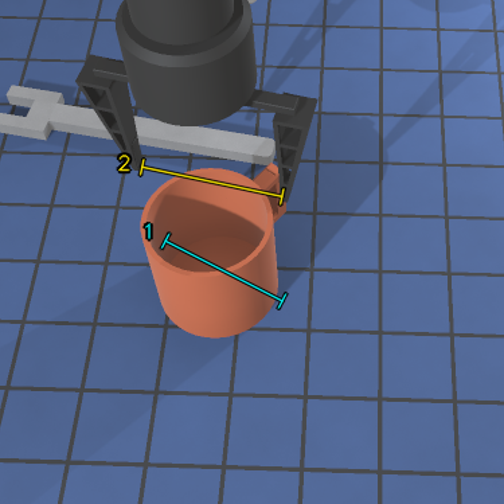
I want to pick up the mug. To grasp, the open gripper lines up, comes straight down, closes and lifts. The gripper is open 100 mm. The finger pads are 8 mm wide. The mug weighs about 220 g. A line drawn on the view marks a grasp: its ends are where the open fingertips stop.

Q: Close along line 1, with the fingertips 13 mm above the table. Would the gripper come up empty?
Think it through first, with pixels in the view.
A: Open fingertips: (165, 241) and (282, 300)
Way in: clear.
The fingers overlap it by 70 mm from their tips.
Width at the pads: 84 mm
Once gripped, the pads press on it about 10° from head-on.
Weight: about 220 g
Center of mass: (219, 254), 1 mm horizontally from the middle of where it's gripped
The pads can hold that.
Answer: No
